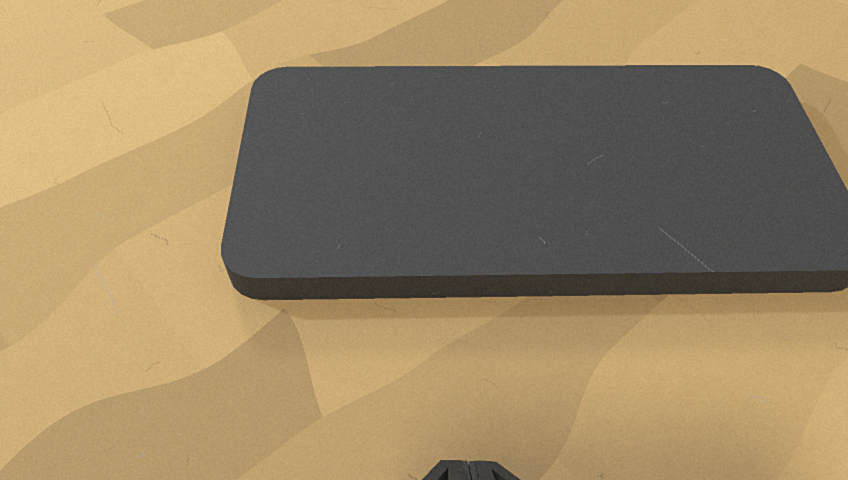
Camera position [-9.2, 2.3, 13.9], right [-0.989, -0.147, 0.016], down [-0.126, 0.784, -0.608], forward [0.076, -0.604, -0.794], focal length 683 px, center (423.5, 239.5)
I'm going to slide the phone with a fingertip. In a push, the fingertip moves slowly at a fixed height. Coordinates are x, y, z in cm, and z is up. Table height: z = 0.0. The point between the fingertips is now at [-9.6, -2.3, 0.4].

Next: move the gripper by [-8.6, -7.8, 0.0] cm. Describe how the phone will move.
It slides, and turns counterclockwise by about 10° (seen from above).

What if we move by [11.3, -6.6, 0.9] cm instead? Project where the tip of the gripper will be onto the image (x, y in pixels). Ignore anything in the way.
[60, 142]

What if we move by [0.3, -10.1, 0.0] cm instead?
[496, 124]
